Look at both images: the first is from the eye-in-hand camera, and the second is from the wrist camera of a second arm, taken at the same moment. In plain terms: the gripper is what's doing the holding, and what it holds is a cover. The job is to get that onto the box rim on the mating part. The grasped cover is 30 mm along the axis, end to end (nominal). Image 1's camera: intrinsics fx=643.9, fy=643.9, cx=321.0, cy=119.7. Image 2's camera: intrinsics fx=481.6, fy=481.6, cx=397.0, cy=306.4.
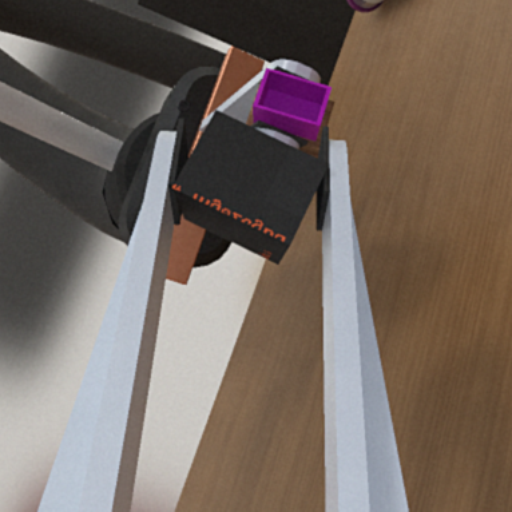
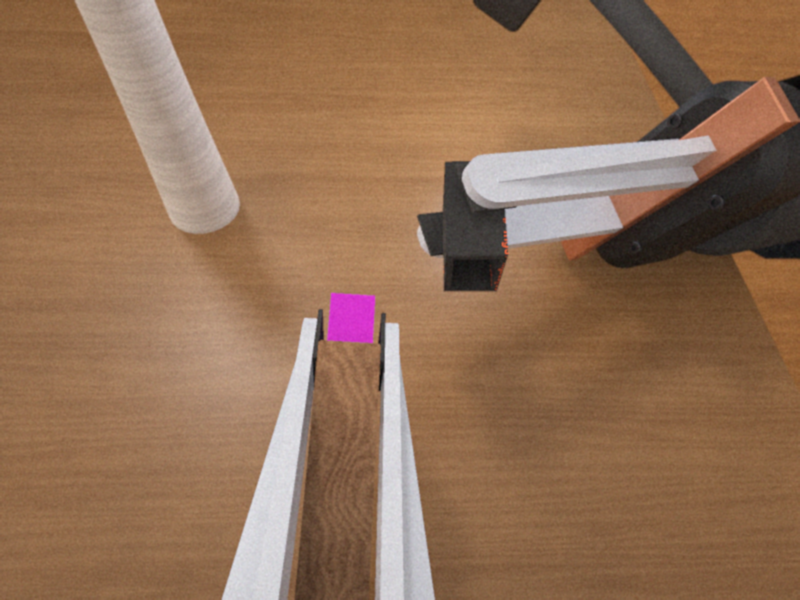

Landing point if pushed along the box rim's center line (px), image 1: (248,218)

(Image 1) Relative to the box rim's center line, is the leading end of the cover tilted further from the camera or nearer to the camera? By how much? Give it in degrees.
0°

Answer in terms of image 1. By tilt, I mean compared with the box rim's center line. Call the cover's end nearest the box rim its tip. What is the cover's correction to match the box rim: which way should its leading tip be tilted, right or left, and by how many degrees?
Right, 2 degrees

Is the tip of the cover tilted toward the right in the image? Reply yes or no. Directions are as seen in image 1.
no
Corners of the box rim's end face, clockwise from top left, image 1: (266,67), (331,87), (320,126), (252,105)

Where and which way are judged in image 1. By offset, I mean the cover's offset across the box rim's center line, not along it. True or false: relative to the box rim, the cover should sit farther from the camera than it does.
True

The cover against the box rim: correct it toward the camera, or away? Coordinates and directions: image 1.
away

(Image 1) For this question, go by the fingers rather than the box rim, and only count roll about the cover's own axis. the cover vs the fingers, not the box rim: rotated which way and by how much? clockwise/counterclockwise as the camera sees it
clockwise, 23°

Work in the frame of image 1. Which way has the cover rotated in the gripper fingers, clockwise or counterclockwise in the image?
Clockwise
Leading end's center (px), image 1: (247,209)
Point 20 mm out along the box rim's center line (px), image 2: (357,240)
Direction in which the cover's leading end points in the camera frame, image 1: [-0.13, 0.32, 0.94]
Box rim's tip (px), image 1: (292,96)
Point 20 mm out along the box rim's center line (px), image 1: (297,63)
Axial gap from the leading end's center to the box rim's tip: 1.11 cm
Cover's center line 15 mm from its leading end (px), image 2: (471,229)
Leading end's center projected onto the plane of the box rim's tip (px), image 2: (474,312)
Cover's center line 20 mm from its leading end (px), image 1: (250,188)
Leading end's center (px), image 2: (473,275)

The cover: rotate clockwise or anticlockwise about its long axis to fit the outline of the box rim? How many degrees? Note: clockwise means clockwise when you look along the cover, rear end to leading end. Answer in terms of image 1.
Anticlockwise, 9°
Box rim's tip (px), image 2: (353,306)

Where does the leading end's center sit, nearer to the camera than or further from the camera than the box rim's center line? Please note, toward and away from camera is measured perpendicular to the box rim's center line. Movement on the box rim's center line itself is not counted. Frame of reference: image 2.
Further

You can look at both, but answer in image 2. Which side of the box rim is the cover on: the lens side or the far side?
the far side

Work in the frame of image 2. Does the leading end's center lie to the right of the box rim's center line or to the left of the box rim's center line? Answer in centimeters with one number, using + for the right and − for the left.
3.27

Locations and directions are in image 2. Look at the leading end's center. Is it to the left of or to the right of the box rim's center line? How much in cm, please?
Right, 3.27 cm
